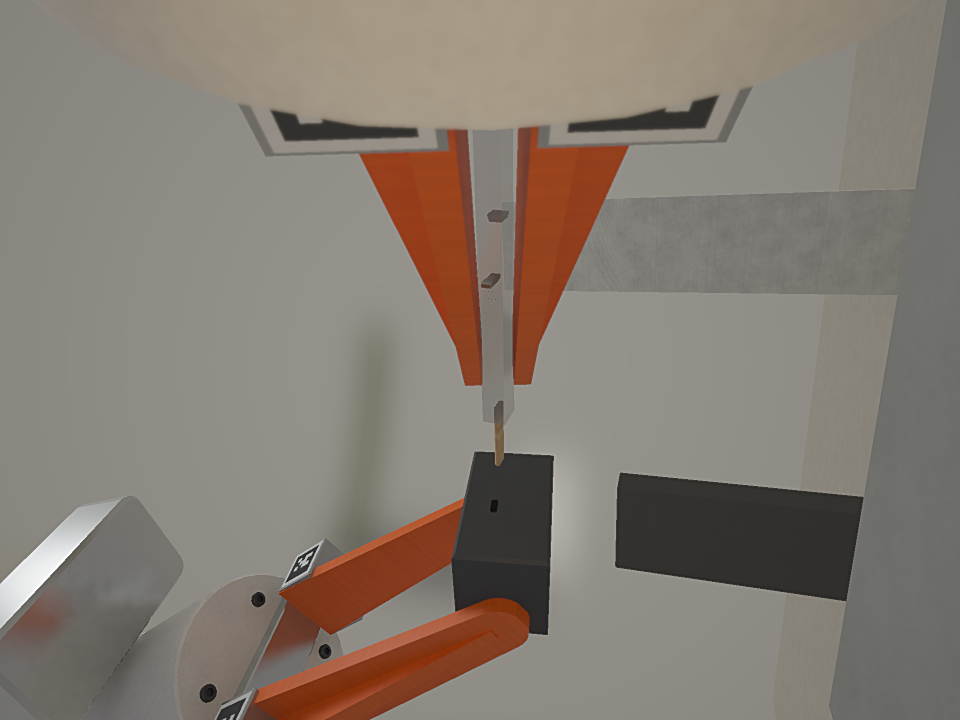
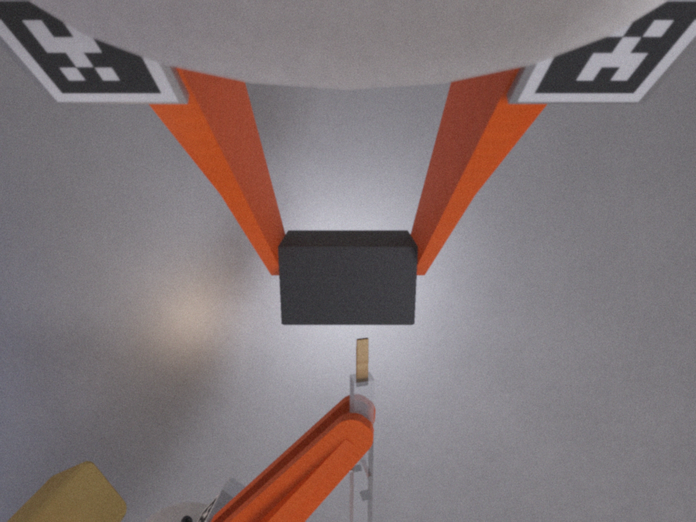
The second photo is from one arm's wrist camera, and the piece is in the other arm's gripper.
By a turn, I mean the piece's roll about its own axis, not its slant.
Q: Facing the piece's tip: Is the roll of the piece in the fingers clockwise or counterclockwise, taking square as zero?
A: Counterclockwise
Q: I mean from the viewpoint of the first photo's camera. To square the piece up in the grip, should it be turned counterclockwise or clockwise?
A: Counterclockwise
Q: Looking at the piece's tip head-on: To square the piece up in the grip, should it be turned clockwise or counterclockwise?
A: Clockwise
